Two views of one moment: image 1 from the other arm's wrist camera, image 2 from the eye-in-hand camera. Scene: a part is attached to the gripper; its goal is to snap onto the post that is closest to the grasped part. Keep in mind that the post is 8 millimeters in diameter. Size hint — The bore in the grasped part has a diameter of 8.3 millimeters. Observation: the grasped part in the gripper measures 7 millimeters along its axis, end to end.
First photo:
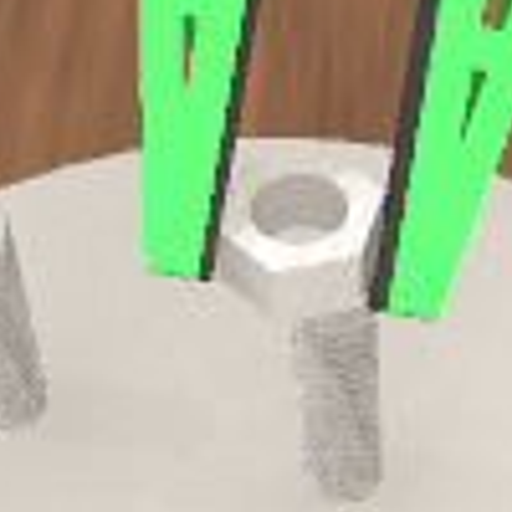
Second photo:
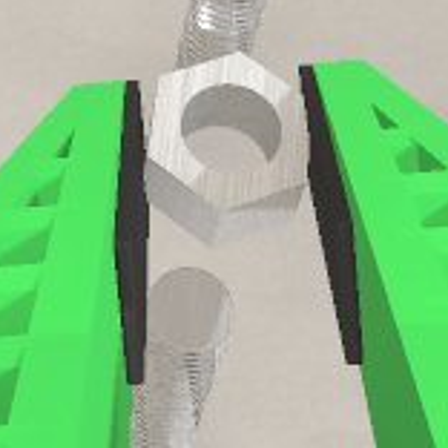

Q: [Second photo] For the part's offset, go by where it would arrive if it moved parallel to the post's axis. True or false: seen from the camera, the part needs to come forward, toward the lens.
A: True

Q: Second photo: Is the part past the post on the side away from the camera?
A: Yes

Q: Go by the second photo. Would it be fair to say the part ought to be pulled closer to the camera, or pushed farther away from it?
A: pulled
